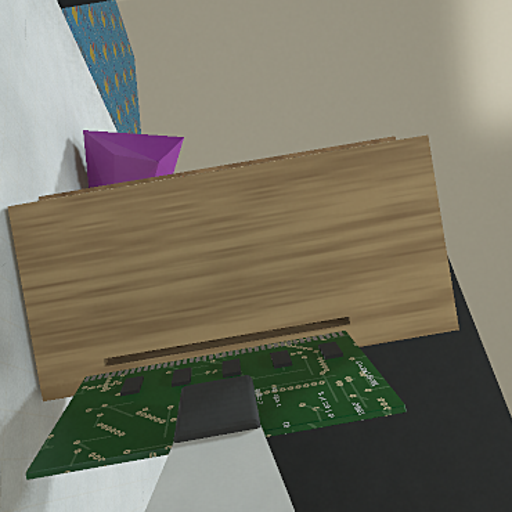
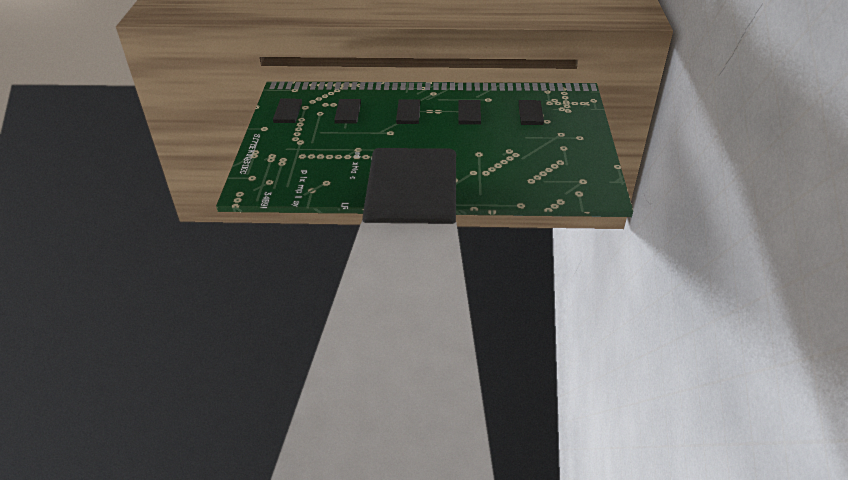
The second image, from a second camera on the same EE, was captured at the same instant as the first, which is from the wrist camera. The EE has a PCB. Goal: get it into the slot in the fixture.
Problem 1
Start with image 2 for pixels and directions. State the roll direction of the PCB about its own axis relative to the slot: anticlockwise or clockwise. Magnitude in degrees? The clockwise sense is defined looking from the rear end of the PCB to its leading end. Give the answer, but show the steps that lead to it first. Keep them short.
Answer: Across its leading end, its midline runs from (274,83) to (588,85)
Matched to the slot, that would run from (274,83) to (588,86)
So it's rolled about 0°
=> 0°
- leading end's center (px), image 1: (216,355)
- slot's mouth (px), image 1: (227,341)
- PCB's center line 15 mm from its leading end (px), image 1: (216,376)
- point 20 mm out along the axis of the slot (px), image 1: (228,365)
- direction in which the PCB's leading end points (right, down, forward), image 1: [-0.01, -0.02, 1.00]
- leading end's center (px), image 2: (430,84)
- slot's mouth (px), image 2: (417,62)
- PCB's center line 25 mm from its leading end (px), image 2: (426,142)
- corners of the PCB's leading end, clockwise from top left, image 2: (274,80), (589,82), (588,88), (275,86)
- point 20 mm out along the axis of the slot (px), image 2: (413,104)
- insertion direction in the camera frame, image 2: [0.04, -0.68, 0.74]
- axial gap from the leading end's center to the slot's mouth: 10.9 mm
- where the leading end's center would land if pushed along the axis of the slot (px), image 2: (431,63)
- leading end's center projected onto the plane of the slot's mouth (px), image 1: (216,343)
